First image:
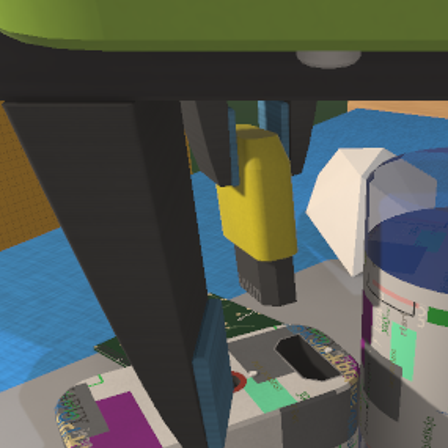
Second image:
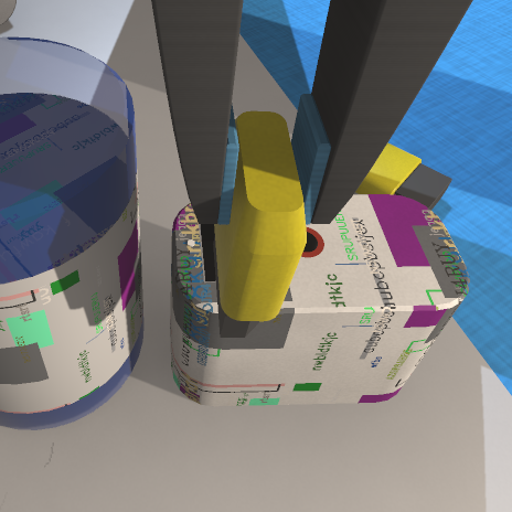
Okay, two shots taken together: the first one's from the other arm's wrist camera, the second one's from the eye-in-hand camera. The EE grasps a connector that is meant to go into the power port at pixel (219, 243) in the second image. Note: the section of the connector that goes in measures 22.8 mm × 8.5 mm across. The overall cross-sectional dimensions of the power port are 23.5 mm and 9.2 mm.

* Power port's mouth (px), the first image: (304, 358)
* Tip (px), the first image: (264, 292)
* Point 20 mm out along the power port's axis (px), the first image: (302, 289)
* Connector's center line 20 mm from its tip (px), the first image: (256, 221)
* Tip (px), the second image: (235, 288)
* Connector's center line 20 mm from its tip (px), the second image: (248, 236)
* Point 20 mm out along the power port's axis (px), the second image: (225, 189)
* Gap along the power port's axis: 10.5 mm
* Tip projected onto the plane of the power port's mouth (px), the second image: (231, 314)
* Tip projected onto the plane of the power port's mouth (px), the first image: (267, 325)
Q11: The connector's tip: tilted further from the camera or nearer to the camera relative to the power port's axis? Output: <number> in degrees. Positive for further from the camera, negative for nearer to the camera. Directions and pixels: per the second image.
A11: +4
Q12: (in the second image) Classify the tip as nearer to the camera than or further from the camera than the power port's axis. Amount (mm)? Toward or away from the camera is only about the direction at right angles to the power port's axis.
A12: 20.3 mm nearer
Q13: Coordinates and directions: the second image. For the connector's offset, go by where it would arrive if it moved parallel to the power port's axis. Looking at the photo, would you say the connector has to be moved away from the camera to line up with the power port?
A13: Yes
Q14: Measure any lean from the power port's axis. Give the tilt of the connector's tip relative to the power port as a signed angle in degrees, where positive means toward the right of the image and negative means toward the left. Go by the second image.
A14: -2°
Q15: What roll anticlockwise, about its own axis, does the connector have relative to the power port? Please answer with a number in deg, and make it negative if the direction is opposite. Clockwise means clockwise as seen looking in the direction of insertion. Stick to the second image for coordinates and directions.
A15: -1
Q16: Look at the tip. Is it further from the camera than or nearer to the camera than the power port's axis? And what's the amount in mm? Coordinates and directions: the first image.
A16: 18.6 mm further
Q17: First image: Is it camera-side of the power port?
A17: No.
